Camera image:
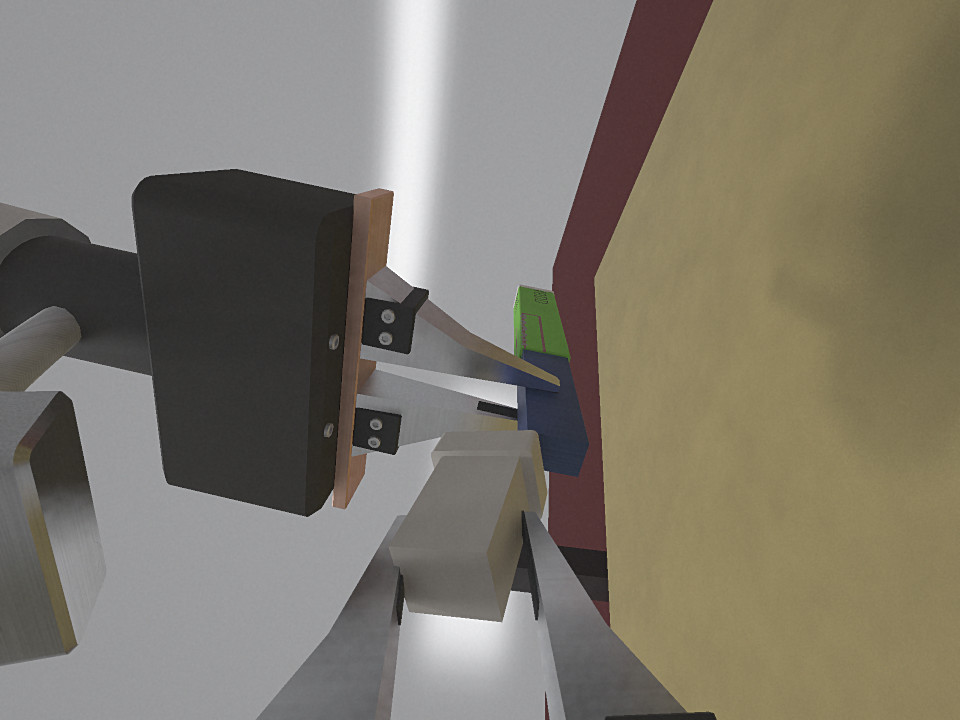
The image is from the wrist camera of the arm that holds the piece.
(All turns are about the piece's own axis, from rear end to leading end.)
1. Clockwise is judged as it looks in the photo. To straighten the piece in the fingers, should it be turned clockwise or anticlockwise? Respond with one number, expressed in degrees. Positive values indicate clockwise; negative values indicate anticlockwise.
11

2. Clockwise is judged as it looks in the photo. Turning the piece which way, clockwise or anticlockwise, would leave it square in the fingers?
Clockwise

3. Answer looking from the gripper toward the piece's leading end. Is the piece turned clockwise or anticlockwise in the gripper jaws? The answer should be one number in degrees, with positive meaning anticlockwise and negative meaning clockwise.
11
